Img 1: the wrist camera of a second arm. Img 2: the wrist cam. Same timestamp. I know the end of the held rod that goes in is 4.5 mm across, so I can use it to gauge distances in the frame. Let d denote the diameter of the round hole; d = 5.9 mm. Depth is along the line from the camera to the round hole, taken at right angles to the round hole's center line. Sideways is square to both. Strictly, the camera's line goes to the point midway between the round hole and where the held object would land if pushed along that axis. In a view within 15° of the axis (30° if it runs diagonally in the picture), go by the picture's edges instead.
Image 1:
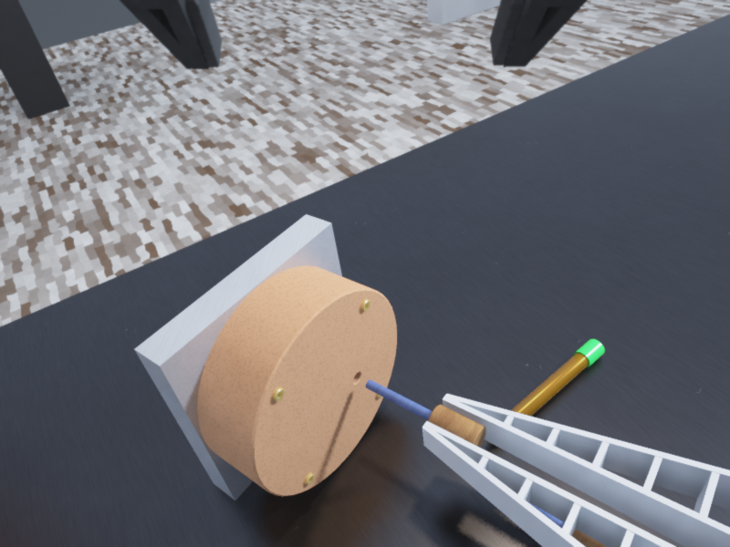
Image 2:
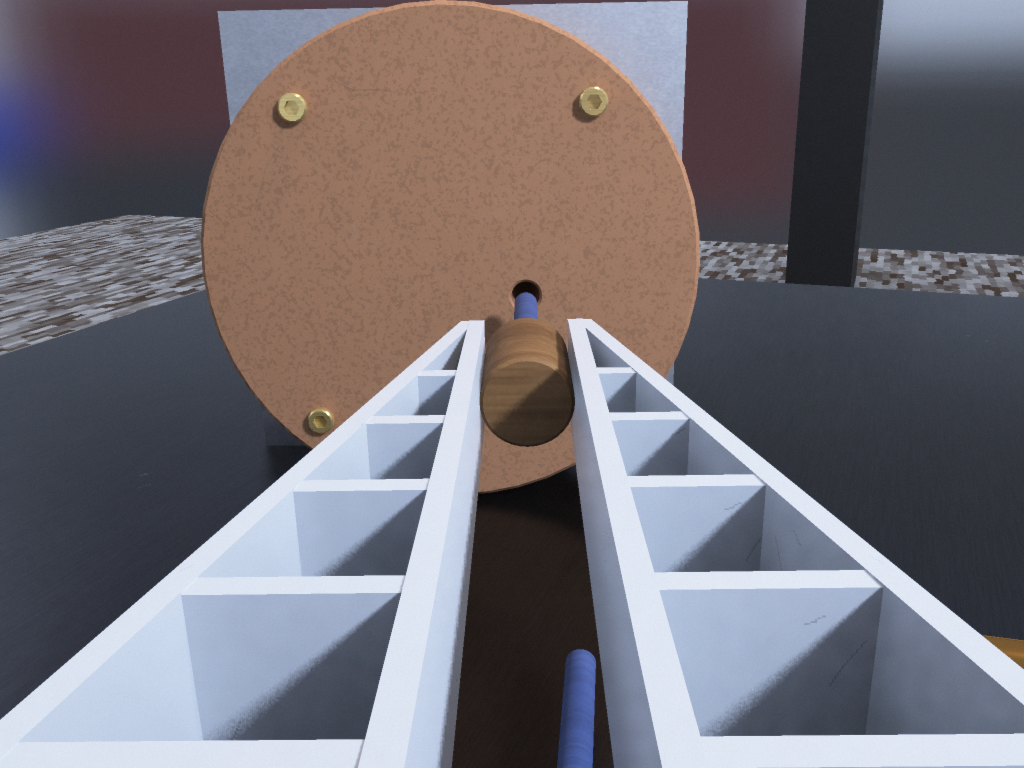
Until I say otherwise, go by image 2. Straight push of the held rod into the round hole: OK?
Yes. It's lined up and straight, so slide it straight in.
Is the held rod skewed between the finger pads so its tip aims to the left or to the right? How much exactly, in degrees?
0 degrees
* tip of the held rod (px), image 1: (368, 383)
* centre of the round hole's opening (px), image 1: (357, 378)
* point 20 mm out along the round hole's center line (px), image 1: (390, 395)
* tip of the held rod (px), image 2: (525, 303)
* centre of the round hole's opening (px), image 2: (525, 295)
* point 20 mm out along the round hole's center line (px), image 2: (525, 320)
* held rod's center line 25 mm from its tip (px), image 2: (526, 337)
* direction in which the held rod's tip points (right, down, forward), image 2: [0.01, -0.32, 0.95]
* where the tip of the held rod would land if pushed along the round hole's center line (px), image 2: (525, 295)
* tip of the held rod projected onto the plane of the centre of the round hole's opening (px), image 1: (357, 378)
